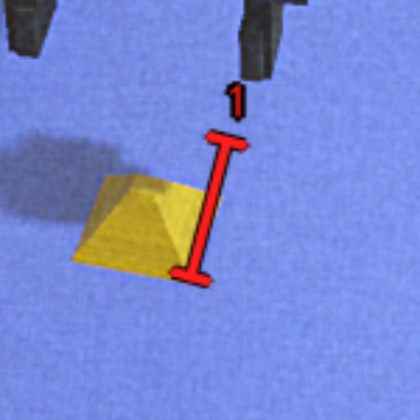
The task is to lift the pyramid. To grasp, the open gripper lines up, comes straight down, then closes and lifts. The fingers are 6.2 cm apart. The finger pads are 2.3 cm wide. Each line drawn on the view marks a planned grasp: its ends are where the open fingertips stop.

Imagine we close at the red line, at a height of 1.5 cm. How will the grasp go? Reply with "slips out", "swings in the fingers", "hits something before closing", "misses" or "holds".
slips out
